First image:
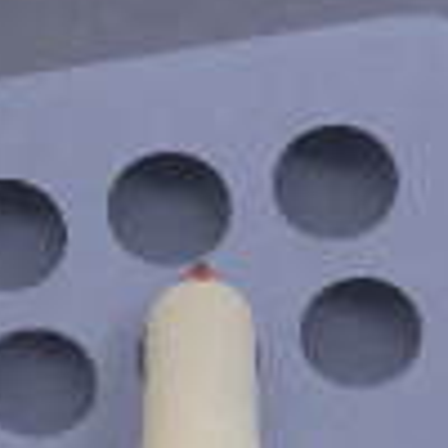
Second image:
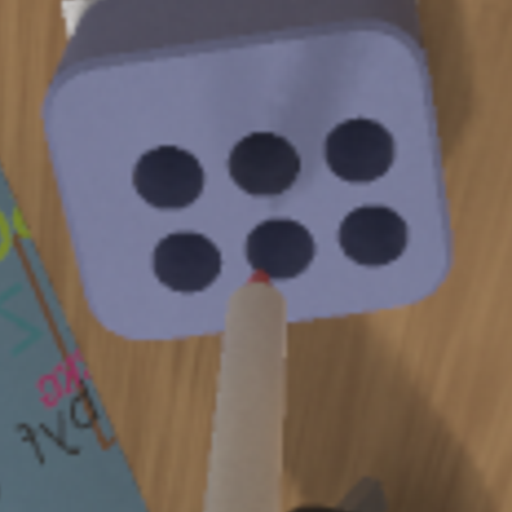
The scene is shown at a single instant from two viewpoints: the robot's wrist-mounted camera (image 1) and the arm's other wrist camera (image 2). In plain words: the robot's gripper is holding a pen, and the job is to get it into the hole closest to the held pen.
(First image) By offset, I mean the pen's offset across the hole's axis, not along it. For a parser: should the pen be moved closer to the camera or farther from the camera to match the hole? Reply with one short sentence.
It should be moved closer to the camera.

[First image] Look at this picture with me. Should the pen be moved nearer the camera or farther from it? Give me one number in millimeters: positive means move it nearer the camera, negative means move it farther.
+1.3 mm

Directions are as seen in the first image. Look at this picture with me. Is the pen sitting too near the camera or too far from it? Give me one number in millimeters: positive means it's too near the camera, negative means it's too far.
-1.3 mm

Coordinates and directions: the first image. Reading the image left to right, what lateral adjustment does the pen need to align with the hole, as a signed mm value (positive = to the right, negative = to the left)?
-2.5 mm
